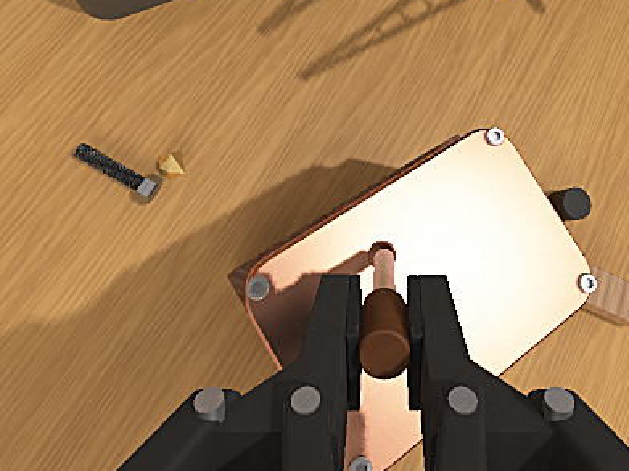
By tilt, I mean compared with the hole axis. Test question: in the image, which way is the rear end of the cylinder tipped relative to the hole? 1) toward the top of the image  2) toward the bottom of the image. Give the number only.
2
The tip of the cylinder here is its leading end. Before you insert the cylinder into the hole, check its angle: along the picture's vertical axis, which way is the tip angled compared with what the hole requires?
Up
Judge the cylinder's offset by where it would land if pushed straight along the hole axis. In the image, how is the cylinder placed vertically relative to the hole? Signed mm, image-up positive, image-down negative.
-0.9 mm
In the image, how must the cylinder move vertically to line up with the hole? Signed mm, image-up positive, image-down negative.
+0.9 mm
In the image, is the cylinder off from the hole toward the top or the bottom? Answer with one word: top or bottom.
bottom
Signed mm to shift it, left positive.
-1.7 mm
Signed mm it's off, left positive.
1.7 mm
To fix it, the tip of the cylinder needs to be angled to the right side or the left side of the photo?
It needs to be angled to the left side.
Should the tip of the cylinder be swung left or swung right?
It should be swung left.
